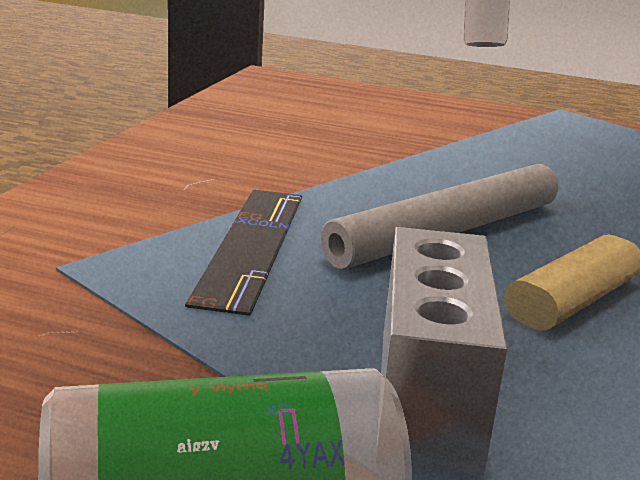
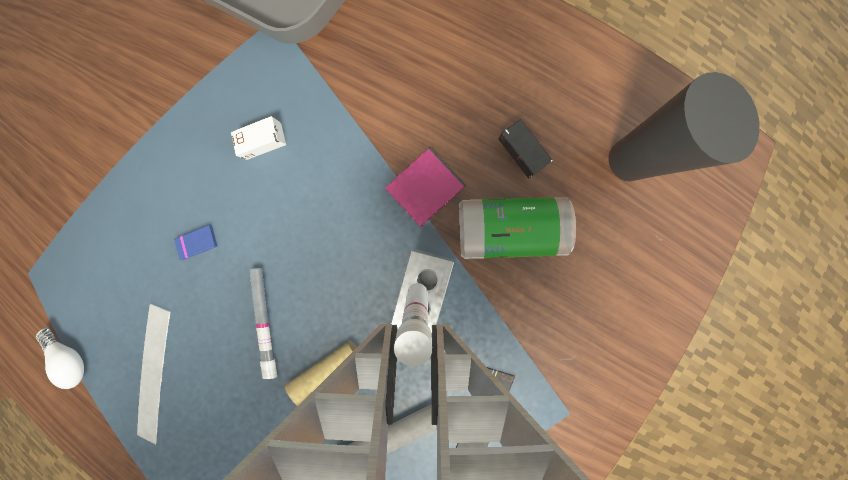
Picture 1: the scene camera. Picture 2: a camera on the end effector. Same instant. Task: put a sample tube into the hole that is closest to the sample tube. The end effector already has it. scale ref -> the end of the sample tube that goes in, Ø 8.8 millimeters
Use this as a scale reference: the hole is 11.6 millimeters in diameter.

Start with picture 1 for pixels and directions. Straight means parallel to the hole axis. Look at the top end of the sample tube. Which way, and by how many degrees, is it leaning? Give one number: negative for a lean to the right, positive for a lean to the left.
+5°

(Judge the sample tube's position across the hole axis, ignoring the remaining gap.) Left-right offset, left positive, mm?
-1 mm

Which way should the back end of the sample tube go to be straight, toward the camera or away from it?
Toward the camera, by 4°.

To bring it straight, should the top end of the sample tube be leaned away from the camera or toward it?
Lean it 4 degrees toward the camera.
